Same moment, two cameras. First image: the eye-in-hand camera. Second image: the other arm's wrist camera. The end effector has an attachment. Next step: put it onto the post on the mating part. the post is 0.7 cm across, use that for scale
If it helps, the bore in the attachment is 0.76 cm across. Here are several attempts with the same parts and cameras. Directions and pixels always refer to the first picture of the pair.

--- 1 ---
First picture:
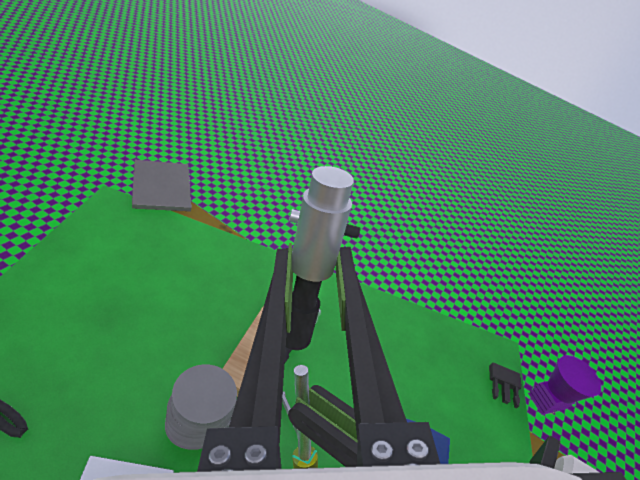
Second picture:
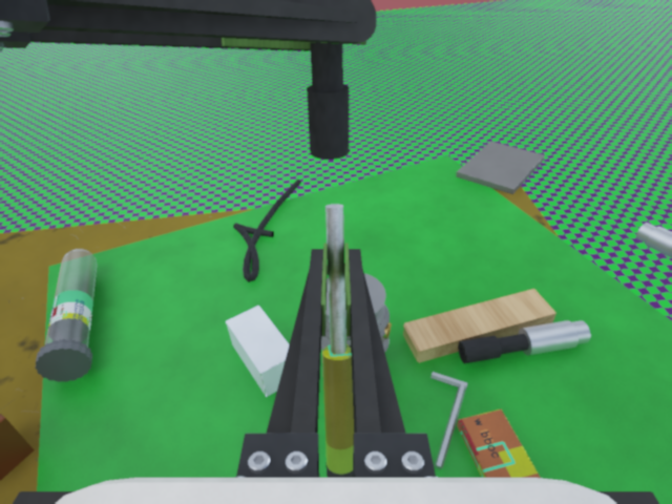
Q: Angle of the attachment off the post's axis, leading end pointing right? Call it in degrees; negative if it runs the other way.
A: -11.0

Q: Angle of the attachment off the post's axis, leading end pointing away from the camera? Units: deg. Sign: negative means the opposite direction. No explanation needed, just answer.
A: 8.8

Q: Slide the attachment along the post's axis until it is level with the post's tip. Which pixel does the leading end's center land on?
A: [296, 370]

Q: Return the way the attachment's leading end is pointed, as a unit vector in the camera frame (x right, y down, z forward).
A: [-0.19, 0.79, 0.58]

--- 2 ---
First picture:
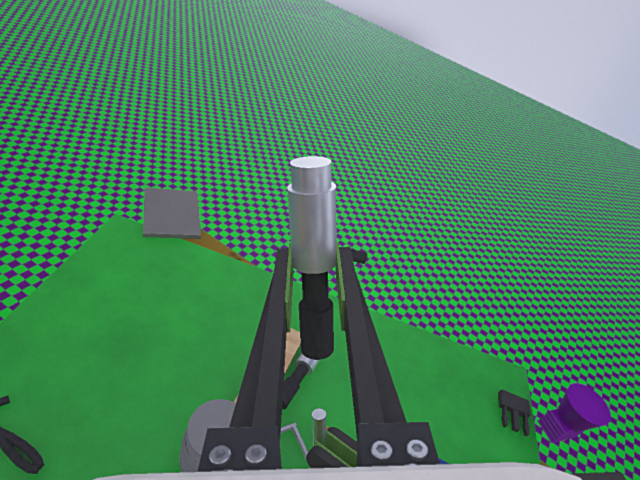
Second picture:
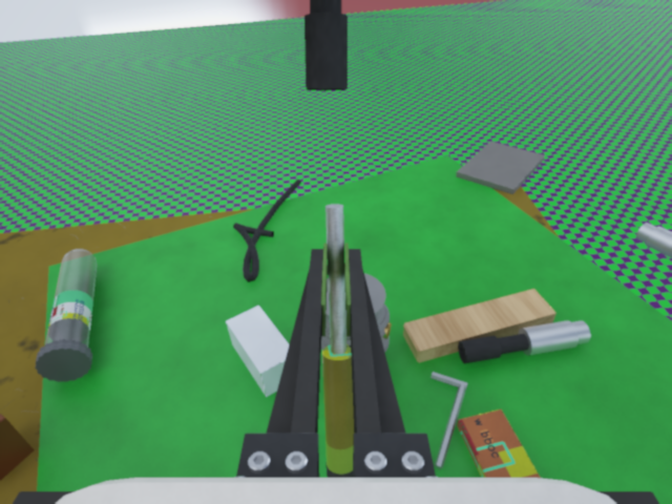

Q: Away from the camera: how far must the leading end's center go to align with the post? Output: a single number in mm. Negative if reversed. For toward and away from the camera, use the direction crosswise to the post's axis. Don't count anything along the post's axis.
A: 2.2

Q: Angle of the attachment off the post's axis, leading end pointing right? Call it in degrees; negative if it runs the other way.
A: 0.3

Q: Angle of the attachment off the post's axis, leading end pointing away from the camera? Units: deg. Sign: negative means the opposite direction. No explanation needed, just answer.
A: -1.7

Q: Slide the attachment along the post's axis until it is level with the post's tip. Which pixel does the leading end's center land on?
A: [319, 417]

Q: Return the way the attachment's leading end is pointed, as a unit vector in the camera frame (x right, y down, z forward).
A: [0.03, 0.90, 0.43]

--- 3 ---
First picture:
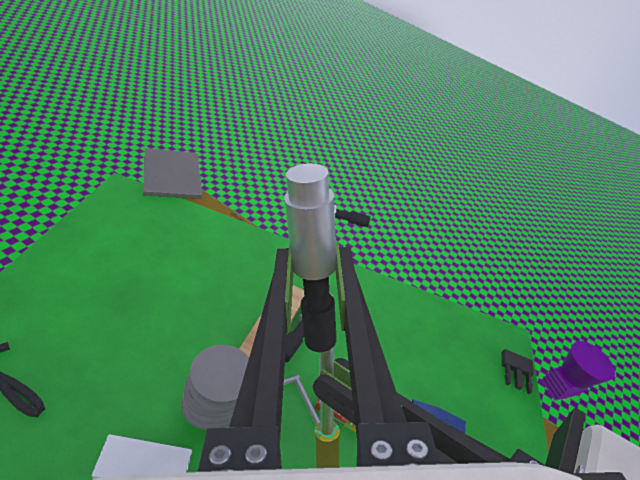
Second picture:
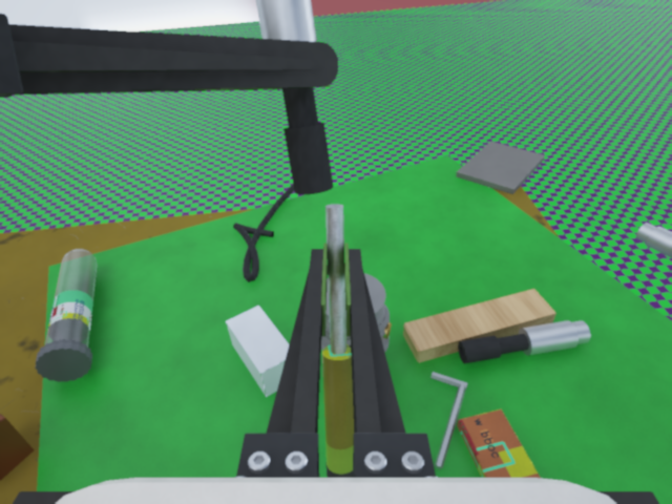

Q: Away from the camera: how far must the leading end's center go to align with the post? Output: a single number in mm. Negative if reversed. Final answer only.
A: 7.4

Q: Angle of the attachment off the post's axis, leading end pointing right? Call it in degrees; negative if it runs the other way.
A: 2.4

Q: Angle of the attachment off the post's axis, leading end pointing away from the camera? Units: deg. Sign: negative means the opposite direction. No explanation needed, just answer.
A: 6.6

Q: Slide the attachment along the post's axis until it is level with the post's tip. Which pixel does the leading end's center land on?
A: [320, 351]

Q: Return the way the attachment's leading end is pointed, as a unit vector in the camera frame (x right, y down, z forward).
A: [0.06, 0.82, 0.57]

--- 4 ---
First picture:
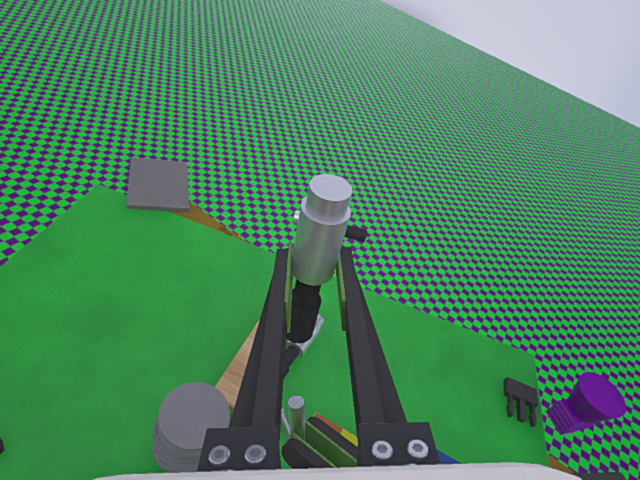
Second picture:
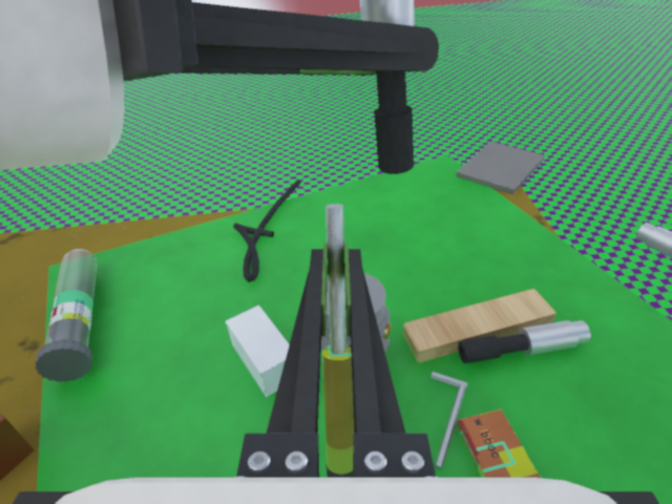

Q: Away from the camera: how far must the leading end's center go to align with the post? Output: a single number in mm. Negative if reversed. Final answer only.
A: -32.4

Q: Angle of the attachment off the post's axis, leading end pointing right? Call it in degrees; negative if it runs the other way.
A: -9.3

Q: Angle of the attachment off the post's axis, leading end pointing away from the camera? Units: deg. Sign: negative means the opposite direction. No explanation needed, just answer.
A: 15.6

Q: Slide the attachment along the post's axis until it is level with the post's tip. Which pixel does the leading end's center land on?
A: [298, 349]

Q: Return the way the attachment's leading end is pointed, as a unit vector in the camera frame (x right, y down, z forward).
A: [-0.17, 0.71, 0.68]
